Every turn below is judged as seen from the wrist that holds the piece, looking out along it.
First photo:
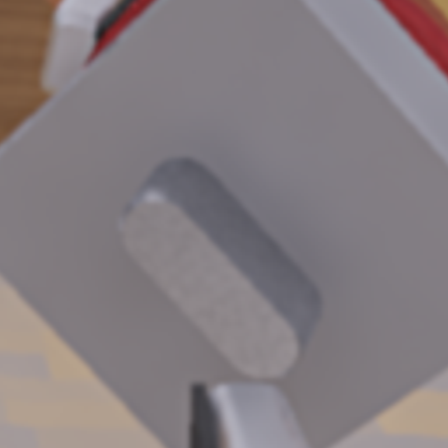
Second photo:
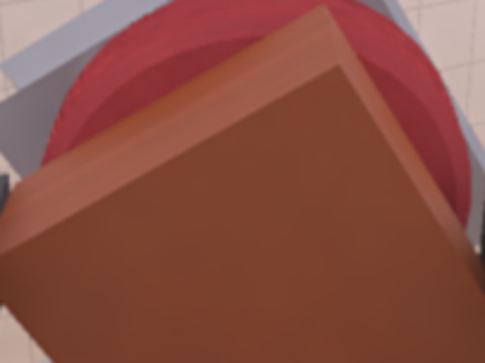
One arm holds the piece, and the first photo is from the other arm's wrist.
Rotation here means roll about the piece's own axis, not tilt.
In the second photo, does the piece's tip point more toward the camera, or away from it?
away

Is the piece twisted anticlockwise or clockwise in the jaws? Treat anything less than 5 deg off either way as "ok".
anticlockwise

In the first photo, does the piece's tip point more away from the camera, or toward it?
toward
